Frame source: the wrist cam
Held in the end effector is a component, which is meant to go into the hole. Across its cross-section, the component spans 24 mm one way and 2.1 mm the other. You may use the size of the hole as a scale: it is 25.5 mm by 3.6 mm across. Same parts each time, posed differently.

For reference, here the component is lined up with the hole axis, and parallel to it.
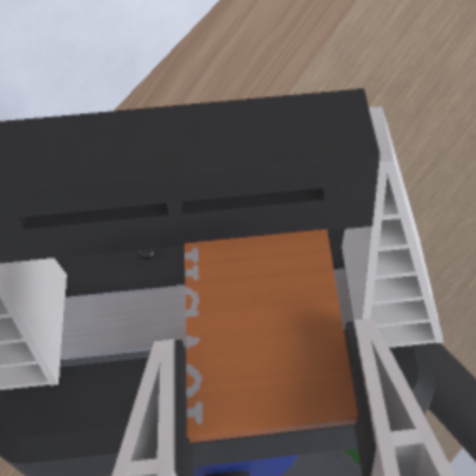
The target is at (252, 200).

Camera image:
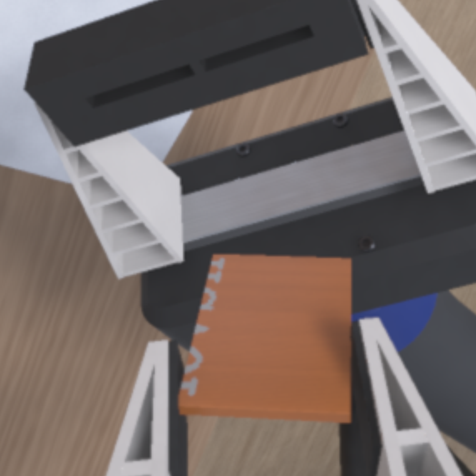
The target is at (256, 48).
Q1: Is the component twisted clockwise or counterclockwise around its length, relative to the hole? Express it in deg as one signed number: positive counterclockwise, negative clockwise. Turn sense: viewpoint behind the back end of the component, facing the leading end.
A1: -18

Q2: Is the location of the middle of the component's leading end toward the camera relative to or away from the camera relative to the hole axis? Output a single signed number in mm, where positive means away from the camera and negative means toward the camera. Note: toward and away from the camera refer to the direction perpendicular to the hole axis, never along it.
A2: 4.8

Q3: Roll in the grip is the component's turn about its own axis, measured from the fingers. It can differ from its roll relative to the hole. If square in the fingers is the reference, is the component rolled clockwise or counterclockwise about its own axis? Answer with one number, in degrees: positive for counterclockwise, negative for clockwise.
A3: -2
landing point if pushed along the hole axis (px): (263, 64)

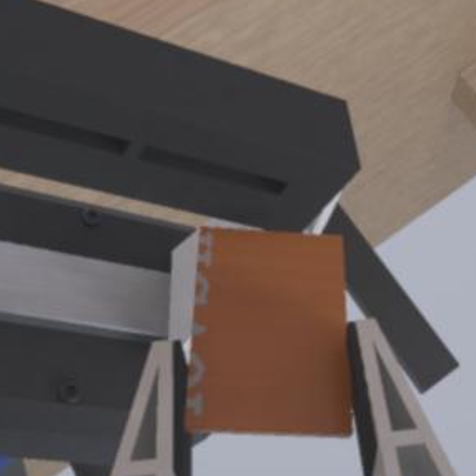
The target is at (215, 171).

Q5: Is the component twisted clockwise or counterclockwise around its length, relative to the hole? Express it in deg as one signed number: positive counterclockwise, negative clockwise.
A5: 21

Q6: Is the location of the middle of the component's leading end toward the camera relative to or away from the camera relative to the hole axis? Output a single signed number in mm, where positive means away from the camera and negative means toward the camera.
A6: 11.2

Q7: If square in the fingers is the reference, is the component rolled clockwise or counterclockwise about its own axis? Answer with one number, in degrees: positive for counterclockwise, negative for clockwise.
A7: -9
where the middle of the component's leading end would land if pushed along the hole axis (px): (268, 207)

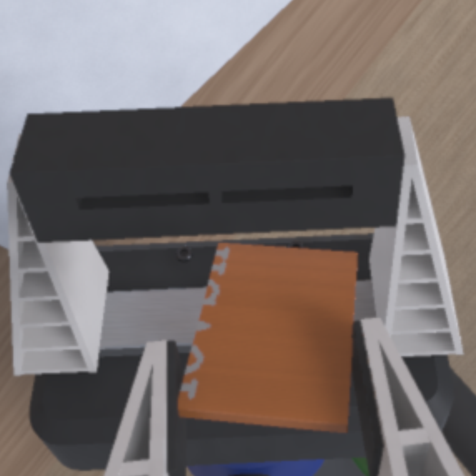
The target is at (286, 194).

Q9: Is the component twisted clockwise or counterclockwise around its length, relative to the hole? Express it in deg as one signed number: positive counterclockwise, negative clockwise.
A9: 0

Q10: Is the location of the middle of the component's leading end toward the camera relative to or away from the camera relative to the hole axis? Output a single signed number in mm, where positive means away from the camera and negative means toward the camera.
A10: -5.2

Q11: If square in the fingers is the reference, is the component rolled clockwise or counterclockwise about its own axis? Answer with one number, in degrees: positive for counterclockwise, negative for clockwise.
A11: -1
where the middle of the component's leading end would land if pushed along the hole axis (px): (284, 176)

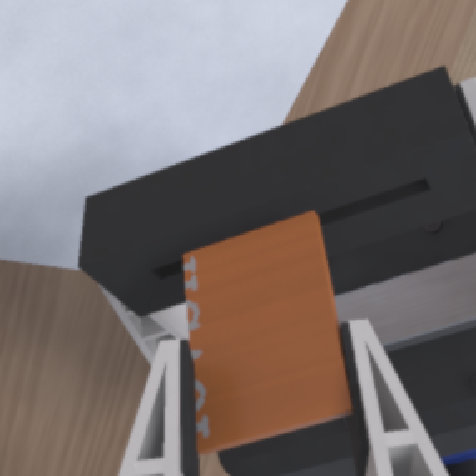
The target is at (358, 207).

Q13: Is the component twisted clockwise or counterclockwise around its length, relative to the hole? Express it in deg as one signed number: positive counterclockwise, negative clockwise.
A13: 0

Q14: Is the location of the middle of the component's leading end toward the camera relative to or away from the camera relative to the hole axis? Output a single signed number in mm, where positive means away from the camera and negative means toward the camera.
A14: -2.9

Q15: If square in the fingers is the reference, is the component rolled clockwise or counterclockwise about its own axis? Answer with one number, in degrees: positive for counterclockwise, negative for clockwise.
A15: 22
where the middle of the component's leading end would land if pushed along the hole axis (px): (247, 212)

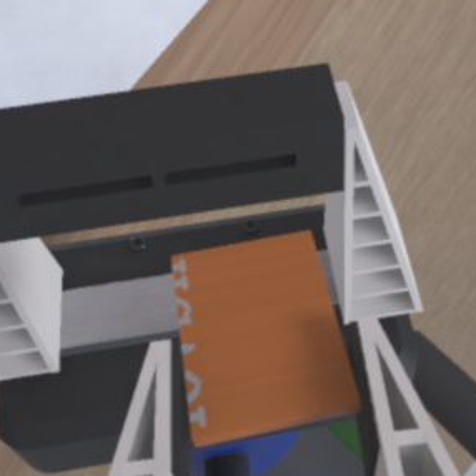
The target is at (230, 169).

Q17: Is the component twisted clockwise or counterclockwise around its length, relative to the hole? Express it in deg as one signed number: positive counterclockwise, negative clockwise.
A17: -1

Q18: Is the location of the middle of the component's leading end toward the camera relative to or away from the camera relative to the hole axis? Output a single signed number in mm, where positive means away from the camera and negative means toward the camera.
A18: -3.0

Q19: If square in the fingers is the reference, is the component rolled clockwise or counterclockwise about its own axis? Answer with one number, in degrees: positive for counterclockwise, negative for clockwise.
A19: 0
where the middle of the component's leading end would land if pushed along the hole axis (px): (230, 159)
